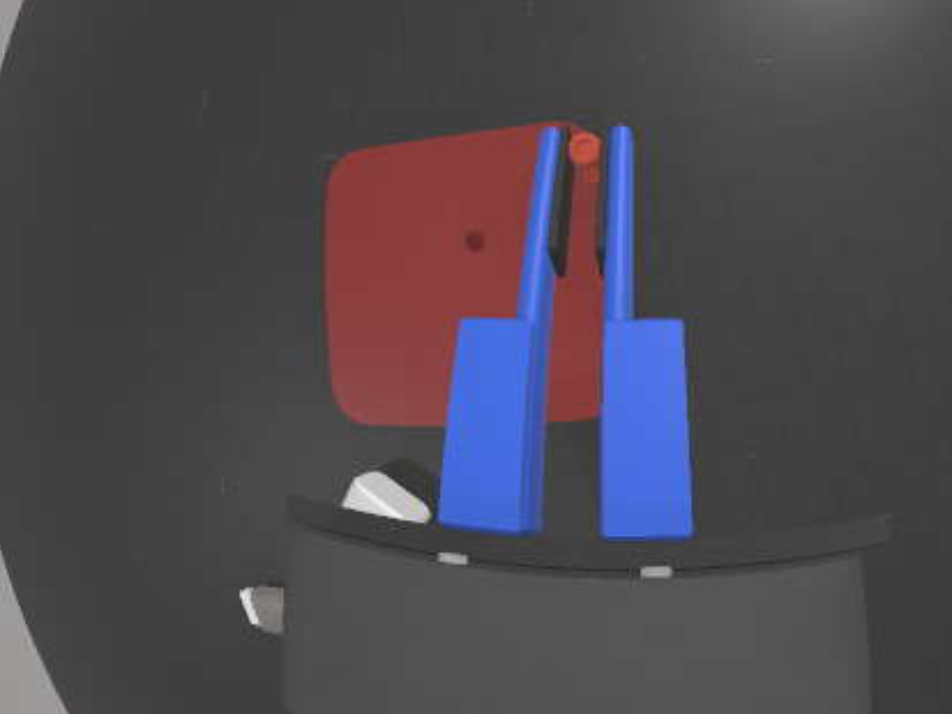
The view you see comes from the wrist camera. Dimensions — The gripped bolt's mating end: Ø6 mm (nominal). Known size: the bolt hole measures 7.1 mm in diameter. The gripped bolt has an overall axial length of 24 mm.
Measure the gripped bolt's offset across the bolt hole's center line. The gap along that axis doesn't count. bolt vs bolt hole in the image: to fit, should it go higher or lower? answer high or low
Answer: low
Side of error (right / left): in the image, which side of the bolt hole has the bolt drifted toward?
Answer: Right
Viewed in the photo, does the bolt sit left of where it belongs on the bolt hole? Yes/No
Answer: No
